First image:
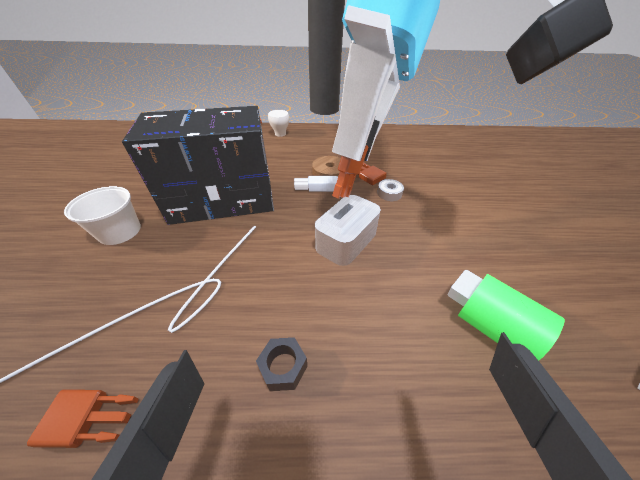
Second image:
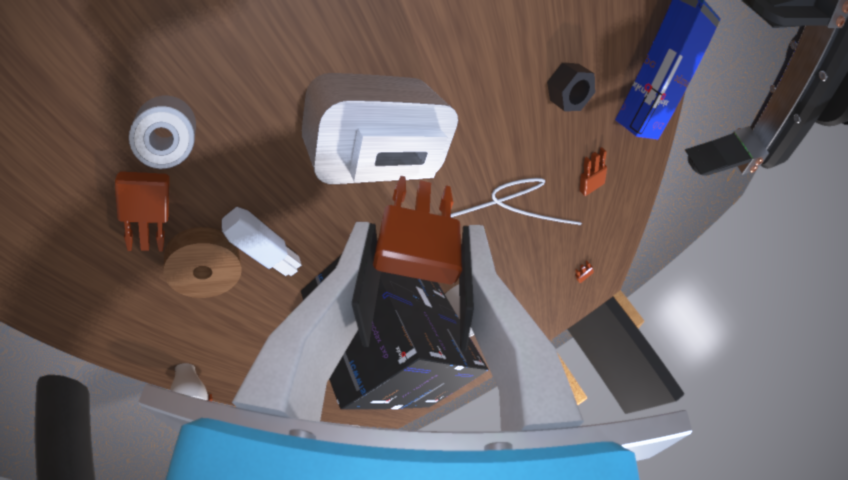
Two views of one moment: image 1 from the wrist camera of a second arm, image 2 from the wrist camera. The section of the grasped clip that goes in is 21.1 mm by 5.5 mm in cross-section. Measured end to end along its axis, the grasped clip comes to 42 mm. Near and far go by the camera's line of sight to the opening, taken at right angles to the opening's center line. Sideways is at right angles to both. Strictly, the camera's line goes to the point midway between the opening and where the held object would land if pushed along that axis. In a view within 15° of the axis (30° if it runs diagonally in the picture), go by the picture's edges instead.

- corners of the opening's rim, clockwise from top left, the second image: (377,152), (428,151), (424,164), (373,166)
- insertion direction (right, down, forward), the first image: [-0.02, 0.71, 0.71]
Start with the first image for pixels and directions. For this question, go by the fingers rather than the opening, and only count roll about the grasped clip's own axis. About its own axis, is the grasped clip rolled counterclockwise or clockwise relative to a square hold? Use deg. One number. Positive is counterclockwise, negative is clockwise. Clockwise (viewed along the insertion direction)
-14
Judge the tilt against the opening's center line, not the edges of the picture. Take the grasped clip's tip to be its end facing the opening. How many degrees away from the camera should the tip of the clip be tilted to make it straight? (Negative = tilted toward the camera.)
25°
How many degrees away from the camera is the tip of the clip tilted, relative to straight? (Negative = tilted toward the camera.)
-25°
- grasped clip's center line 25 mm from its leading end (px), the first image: (351,164)
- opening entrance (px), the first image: (343,211)
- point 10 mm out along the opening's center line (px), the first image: (344,201)
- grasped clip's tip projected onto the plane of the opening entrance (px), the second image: (407,162)
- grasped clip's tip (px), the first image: (340,196)
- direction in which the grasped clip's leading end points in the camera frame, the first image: [-0.29, 0.89, 0.34]
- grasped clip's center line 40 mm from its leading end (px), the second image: (417,266)
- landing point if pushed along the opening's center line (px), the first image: (339,212)
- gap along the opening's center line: 16 mm
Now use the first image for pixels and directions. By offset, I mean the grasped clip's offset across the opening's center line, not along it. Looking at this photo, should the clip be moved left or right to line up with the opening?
It should be moved right.
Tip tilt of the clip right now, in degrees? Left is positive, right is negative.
+14°
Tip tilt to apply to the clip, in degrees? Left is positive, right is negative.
-14°
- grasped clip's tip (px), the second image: (424,186)
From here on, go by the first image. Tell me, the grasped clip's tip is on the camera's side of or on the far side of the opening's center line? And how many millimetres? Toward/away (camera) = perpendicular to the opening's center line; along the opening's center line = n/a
camera's side, 1 mm
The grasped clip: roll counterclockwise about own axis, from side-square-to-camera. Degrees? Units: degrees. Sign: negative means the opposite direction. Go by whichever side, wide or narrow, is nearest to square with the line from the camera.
-25
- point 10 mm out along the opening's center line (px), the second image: (412,173)
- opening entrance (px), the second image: (401,158)
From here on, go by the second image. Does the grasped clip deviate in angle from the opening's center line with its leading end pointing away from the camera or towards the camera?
away
